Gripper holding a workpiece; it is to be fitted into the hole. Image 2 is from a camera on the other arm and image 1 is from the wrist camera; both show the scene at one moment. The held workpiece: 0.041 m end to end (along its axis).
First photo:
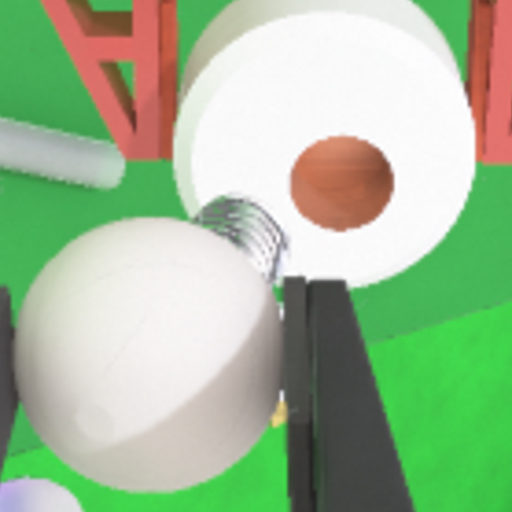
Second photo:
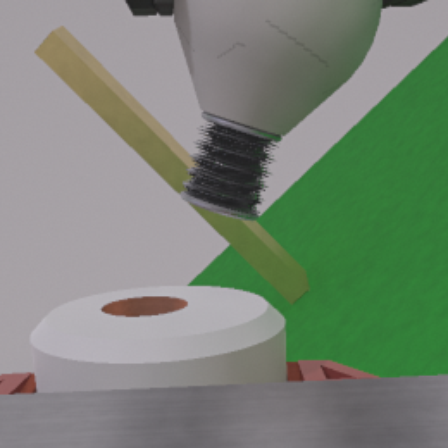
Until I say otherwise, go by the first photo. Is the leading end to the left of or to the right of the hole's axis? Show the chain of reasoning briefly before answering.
Leading end at [244, 239], hole at [341, 183]
Gap along the axis ≈ 13.2 mm
Pushed straight in, it lands at [245, 191]
Its miss has a component of 96.5 px to the left
Scale that way ≈ 8.37 px/mm
Offset = 96.5 / 8.37 = 11.5 mm
Answer: left

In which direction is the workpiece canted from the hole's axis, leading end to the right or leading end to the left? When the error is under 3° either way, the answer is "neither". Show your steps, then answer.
Leading end at [244, 239]
30 mm back along its center line: [141, 364]
If it were straight, that would be at [240, 373]
The difference has a component of 99.1 px to the left
At about 10.18 px/mm, that's 99.1 / 10.18 = 9.7 mm
Its back end leans asin(9.7 / 30) = 19° that way, so its leading end points to the right
Answer: right

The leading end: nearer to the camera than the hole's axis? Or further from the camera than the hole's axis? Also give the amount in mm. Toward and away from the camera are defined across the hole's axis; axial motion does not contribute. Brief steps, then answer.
The first photo: leading end at [244, 239], hole at [341, 183]
The second photo: leading end at [218, 208], hole at [144, 306]
Let g be the gap along the axis, d the offset away from the first photo's camera, and s the offset to the right in the first photo
s ≈ -11.5 mm
In the first photo it looks 5.2 mm out along the axis: 0.41 g + 0.91 d + 0.06 s = 5.2
In the second photo it looks 12.9 mm out along the axis: 0.97 g + 0.22 d + 0.01 s = 12.9
Solving: g = 13.3 mm, d = 0.5 mm
Answer: further, 0.5 mm
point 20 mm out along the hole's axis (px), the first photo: [348, 258]
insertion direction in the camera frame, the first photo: [0.04, -0.43, 0.90]
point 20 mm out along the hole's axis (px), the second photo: [132, 163]
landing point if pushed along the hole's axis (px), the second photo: [223, 300]
